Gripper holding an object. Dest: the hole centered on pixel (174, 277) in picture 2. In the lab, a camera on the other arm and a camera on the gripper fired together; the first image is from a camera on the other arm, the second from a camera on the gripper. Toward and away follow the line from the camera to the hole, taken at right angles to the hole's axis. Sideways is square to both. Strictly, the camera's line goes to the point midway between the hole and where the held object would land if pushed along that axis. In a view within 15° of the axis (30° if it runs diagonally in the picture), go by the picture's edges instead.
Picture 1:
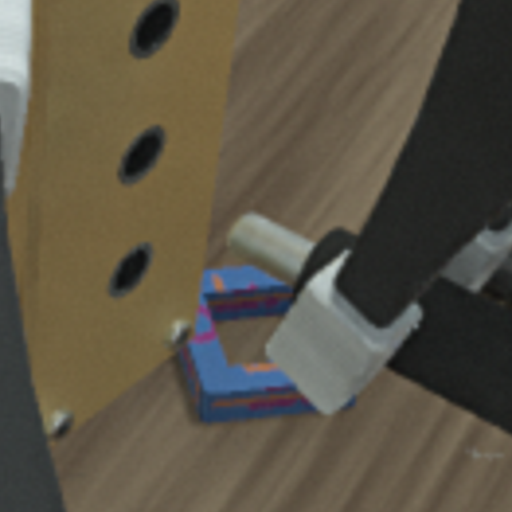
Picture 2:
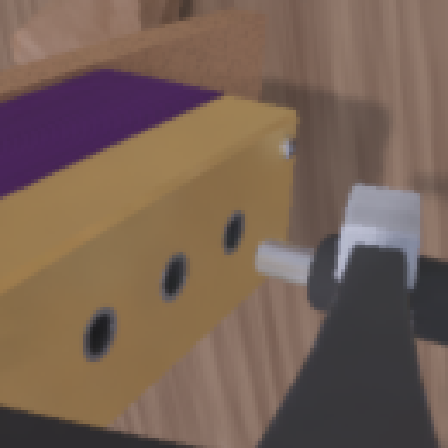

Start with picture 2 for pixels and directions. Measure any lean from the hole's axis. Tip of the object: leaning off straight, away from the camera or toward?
Away
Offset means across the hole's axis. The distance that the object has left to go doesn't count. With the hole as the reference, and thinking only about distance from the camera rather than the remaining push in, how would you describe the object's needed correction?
Closer to the camera
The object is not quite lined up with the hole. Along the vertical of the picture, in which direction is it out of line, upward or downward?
Upward
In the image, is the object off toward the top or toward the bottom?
Top
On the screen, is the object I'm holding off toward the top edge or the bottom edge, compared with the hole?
top
